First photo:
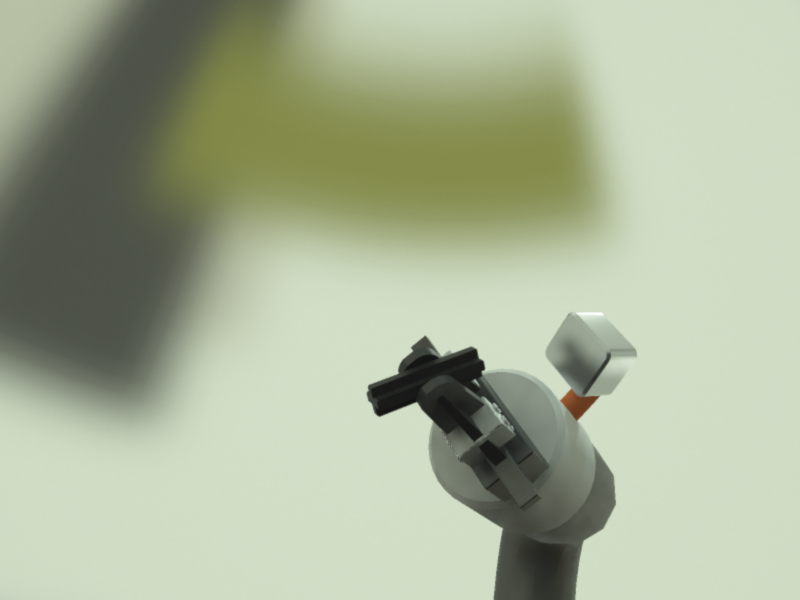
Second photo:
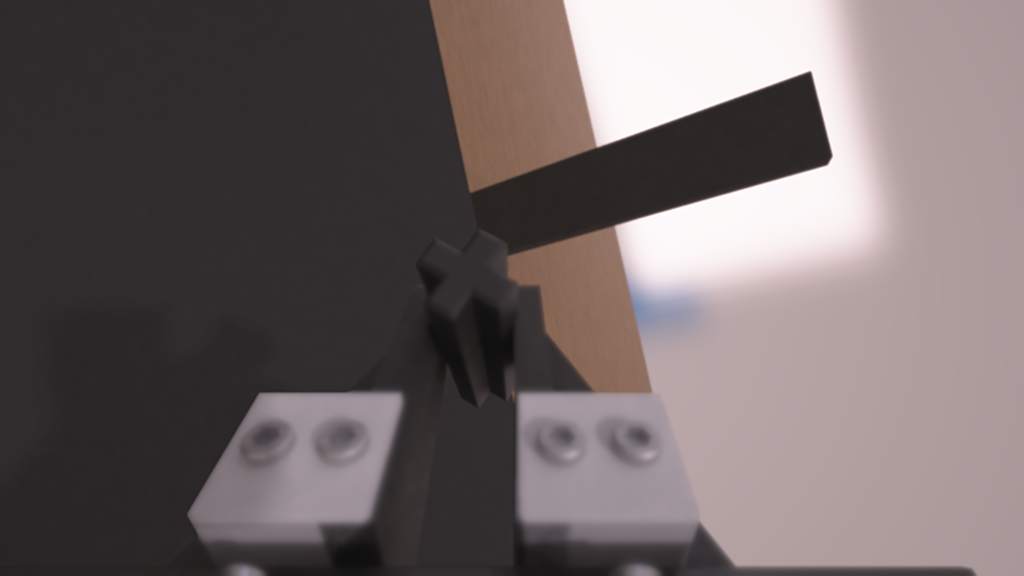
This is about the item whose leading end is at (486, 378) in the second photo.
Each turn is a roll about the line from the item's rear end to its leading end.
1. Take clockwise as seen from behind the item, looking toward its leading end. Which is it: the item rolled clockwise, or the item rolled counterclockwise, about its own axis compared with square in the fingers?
Clockwise
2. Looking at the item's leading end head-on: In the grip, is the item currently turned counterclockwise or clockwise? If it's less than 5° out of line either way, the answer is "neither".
Counterclockwise
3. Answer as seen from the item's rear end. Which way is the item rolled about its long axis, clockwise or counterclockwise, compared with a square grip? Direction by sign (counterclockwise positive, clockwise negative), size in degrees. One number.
-31
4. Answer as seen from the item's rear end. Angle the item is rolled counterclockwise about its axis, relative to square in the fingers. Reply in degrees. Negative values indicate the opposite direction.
-31
